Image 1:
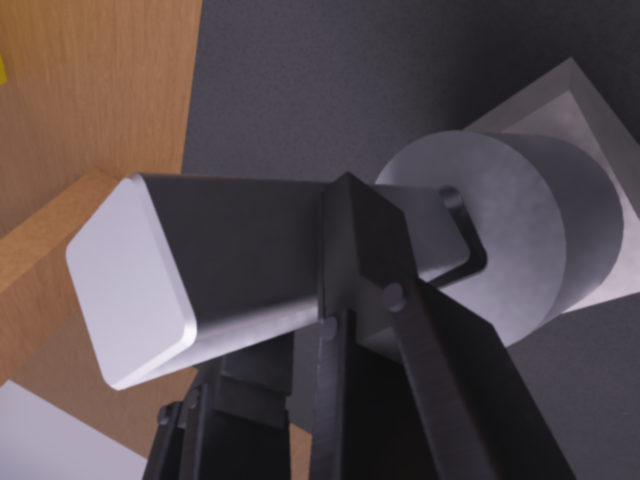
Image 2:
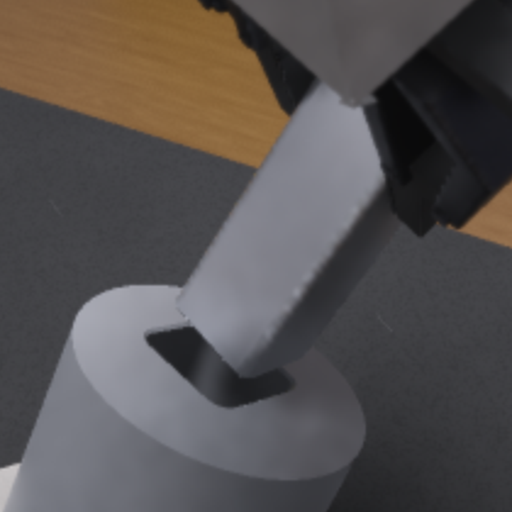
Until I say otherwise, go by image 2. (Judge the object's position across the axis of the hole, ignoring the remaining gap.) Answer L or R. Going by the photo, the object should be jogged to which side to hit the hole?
L
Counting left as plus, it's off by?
-1.3 mm
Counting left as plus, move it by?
1.3 mm
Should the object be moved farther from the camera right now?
No
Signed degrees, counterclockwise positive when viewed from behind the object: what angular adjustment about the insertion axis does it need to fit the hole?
-4
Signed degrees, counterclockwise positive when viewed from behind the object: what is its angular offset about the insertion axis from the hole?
+4
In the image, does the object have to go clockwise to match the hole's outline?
Yes.
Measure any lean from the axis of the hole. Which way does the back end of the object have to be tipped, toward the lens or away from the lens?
Away from the lens
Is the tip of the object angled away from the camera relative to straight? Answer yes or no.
yes
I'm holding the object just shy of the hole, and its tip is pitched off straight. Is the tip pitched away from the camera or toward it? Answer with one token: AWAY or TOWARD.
AWAY
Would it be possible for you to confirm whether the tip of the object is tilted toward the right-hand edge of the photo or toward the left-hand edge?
It is tilted toward the left-hand edge.
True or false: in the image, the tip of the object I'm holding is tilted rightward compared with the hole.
False
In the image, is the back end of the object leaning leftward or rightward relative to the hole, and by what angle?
Rightward, 8°
